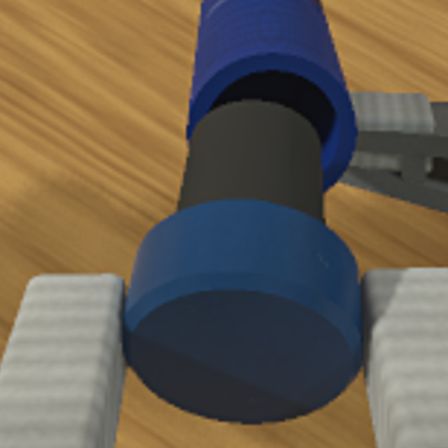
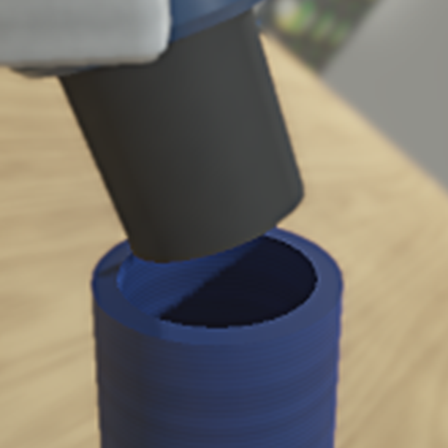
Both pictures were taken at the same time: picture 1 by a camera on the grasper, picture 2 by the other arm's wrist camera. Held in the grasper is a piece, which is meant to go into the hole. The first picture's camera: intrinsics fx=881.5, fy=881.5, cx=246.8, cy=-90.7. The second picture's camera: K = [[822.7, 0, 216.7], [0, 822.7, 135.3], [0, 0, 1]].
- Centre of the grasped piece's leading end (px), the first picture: [255, 149]
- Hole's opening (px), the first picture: [271, 133]
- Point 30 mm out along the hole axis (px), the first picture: [286, 293]
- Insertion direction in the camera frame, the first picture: [-0.01, -0.21, 0.98]
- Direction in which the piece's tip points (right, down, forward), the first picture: [0.06, -0.51, 0.86]
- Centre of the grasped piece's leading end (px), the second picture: [217, 216]
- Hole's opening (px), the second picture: [217, 273]
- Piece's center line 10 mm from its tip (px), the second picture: [177, 103]
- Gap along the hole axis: 4.1 mm
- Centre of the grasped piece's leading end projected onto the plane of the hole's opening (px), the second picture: [217, 260]
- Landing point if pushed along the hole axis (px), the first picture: [254, 133]

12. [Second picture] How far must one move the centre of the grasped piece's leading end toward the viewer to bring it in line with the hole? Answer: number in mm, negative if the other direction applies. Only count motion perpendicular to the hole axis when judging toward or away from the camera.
+2.1

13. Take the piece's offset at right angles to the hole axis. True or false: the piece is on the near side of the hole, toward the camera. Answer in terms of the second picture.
False

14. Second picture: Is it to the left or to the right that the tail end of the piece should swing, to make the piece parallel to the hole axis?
Right

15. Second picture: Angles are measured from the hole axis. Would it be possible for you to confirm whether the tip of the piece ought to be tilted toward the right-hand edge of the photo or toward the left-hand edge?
It ought to be tilted toward the left-hand edge.

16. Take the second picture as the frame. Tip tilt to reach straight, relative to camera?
5° away from the camera.

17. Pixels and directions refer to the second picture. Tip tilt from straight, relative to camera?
5° toward the camera.
